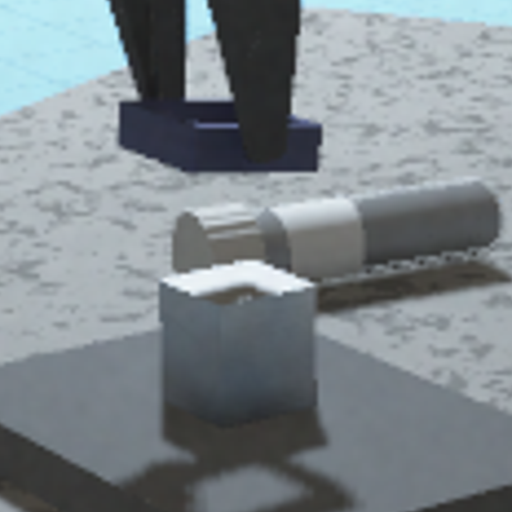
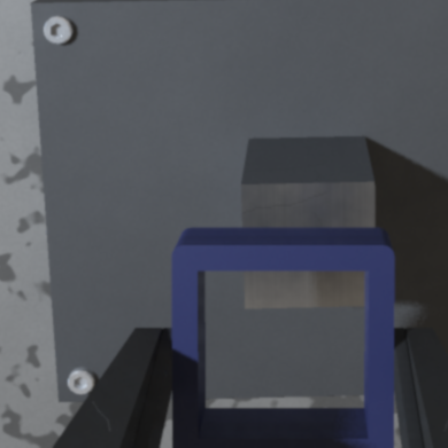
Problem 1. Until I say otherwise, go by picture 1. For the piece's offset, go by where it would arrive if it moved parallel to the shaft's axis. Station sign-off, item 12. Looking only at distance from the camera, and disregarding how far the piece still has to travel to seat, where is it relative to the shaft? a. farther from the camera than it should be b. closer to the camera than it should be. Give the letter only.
a

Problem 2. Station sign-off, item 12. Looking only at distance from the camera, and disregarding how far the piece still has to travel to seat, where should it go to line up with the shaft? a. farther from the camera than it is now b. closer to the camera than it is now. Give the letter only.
b

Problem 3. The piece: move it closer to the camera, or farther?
Closer

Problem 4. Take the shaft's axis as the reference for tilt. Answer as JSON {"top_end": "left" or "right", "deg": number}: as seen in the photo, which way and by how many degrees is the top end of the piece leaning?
{"top_end": "right", "deg": 6}

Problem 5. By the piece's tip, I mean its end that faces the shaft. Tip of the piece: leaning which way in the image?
Left

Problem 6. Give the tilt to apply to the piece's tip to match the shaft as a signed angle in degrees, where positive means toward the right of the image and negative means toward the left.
+6°

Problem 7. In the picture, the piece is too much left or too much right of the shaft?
Too much left

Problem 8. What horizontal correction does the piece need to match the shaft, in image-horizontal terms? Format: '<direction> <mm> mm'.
right 3.8 mm

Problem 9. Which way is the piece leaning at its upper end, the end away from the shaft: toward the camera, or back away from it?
Back away from it

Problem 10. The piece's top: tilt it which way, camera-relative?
Toward the camera.

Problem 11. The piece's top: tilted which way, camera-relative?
Away from the camera.
